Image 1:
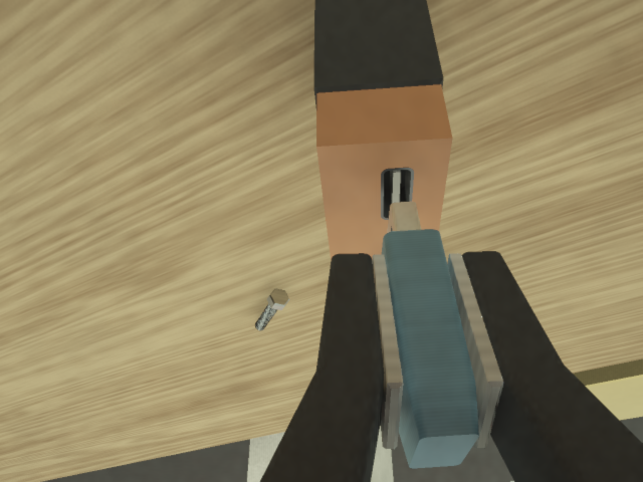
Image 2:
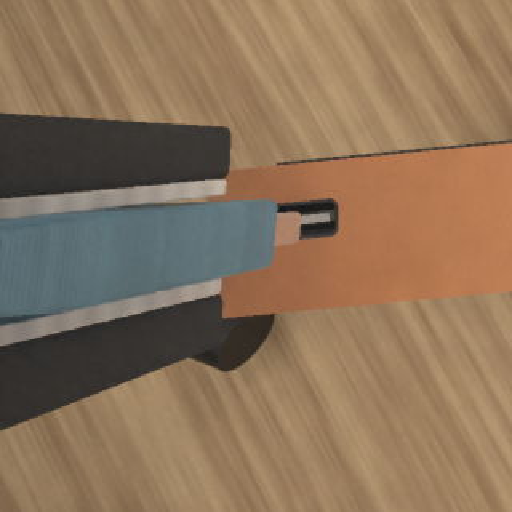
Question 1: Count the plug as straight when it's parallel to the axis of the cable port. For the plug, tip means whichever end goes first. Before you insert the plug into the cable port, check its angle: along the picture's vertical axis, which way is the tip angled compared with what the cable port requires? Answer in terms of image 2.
Down
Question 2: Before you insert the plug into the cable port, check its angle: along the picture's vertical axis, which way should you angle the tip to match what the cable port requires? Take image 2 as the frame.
Up
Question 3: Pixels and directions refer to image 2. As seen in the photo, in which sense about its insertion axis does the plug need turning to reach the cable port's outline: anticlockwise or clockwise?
anticlockwise
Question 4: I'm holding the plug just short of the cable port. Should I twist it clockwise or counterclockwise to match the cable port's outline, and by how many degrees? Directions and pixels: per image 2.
Counterclockwise, 3.3 degrees.
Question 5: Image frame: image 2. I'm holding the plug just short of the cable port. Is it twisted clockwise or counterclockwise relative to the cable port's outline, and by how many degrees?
Clockwise, 3.3 degrees.
